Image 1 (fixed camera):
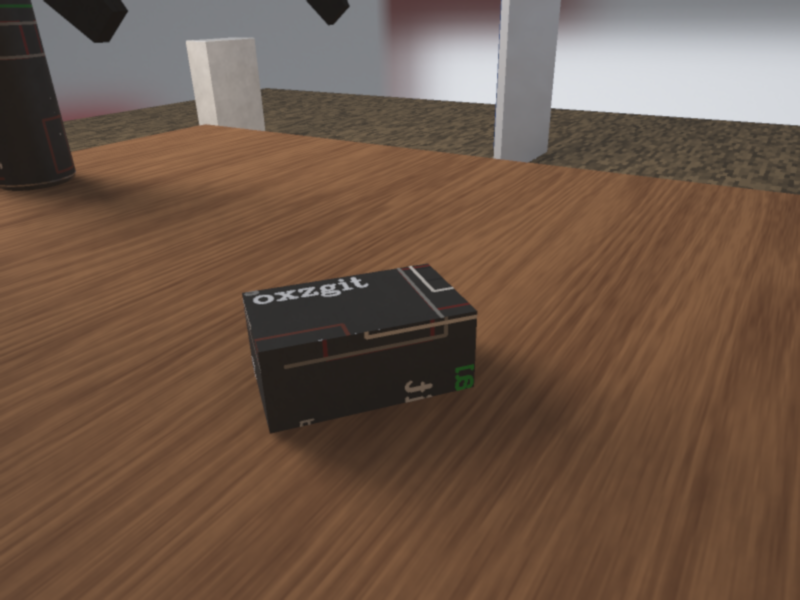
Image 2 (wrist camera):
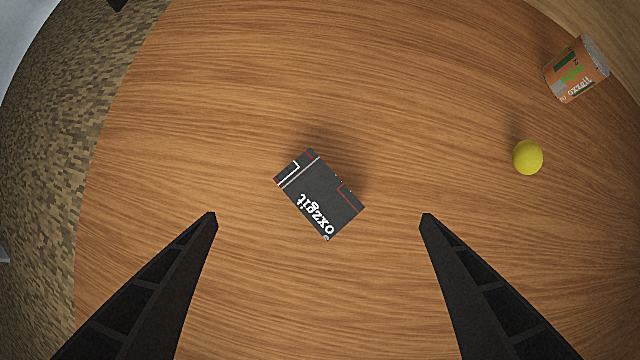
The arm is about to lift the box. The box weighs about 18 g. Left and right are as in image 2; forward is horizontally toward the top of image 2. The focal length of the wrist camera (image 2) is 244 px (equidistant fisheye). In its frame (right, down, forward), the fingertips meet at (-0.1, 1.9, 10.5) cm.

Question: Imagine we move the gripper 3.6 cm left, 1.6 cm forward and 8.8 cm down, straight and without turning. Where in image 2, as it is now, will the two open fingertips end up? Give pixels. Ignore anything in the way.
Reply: (220, 204) and (333, 206)

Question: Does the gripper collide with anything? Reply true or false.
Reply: true
